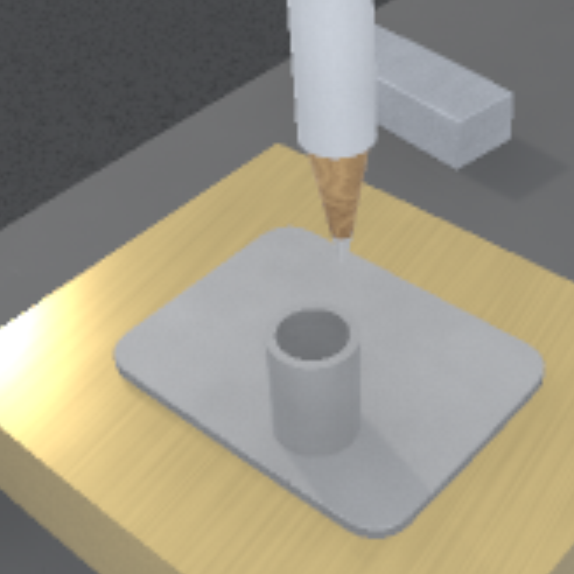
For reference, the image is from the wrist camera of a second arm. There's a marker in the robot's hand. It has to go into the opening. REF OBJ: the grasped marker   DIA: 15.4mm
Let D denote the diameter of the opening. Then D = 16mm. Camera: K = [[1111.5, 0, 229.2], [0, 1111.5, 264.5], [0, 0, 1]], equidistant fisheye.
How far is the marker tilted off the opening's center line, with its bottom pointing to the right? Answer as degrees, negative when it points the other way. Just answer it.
0.9
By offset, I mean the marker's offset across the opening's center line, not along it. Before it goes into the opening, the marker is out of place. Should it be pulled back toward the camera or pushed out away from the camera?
Pulled back
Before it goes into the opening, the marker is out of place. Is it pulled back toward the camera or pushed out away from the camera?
Pushed out
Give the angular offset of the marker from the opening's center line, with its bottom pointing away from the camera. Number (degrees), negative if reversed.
0.5
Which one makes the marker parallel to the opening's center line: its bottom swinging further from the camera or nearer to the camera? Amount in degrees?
nearer, 0.5°
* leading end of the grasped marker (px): (342, 261)
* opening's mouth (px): (312, 334)
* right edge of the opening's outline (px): (350, 333)
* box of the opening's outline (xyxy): [275, 308, 350, 360]
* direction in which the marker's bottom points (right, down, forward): [0.10, 0.76, 0.65]
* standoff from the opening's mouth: 12.6 mm
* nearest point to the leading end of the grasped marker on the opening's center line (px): (310, 289)
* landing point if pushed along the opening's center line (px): (343, 305)
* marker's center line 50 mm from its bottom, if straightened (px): (337, 53)
